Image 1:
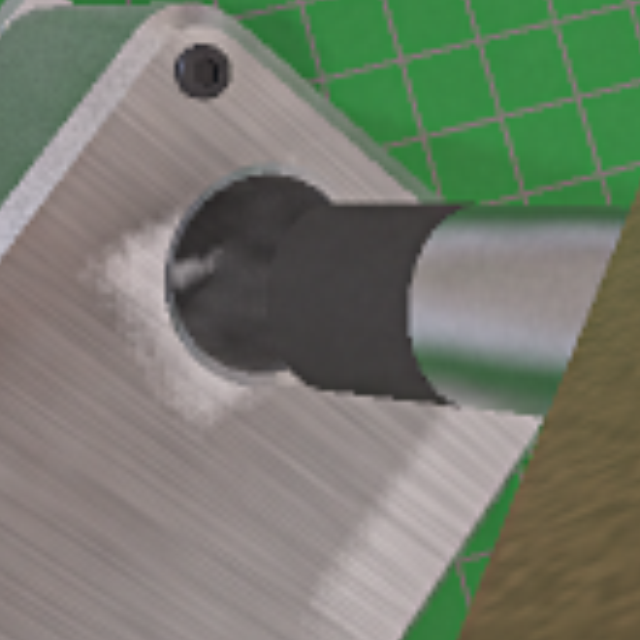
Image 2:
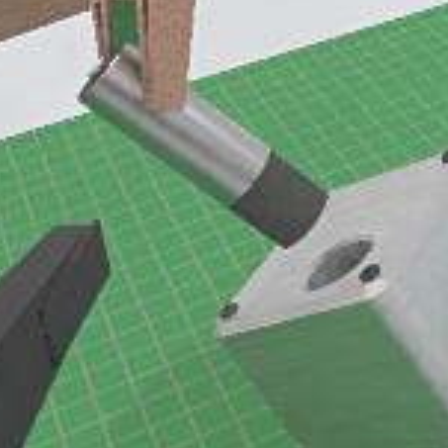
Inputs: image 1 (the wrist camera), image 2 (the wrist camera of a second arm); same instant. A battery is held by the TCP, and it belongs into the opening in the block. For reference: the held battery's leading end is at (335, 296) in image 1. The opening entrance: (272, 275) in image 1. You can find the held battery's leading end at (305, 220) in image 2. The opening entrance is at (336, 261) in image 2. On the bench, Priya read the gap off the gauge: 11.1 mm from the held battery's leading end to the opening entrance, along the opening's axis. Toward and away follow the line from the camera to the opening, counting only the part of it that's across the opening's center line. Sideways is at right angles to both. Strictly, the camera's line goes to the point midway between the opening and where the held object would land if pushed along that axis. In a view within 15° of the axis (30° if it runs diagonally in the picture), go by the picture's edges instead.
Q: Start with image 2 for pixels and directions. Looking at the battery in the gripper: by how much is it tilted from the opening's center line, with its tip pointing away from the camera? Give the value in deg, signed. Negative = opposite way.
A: 1

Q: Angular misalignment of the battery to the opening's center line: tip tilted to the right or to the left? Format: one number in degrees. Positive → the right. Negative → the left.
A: 18

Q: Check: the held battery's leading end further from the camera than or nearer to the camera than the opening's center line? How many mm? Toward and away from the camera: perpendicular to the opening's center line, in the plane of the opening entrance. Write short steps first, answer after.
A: Image 2: tip at (305, 220), opening at (336, 261)
Image 1: tip at (335, 296), opening at (272, 275)
Let g be the gap along the axis, d the offset away from image 2's camera, and s the offset to the right in image 2
s ≈ -0.4 mm
In image 2 it looks 10.5 mm out along the axis: 0.94 g + 0.35 d = 10.5
In image 1 it looks 0.1 mm across the axis (down is positive): 0.9 d + 0.44 s = 0.1
Solving: g = 11.1 mm, d = 0.3 mm
Final answer: 0.3 mm further
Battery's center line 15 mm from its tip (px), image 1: (478, 306)
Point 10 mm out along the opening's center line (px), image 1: (323, 291)
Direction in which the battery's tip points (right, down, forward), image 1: [-0.74, -0.03, 0.67]
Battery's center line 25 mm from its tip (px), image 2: (207, 148)
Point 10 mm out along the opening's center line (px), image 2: (310, 224)
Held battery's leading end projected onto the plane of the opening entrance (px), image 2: (334, 262)
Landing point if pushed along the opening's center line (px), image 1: (278, 278)
